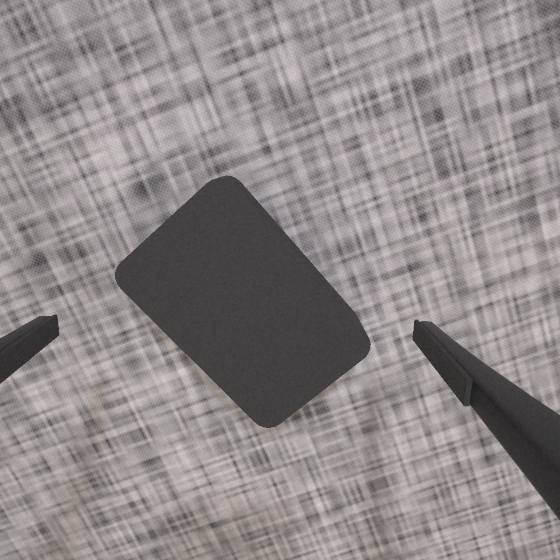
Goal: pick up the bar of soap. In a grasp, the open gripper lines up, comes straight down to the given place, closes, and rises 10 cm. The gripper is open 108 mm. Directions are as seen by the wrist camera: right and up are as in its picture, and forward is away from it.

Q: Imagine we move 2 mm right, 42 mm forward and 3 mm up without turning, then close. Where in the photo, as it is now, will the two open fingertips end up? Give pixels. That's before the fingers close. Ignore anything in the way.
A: [114, 305] and [386, 309]

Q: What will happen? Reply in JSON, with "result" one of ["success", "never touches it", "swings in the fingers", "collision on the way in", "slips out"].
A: {"result": "success"}

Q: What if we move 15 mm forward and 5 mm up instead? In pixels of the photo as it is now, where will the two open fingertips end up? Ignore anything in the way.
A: [81, 304] and [399, 309]

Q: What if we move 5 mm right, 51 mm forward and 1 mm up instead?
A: [129, 311] and [388, 314]

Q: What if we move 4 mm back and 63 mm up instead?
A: [51, 110] and [417, 118]
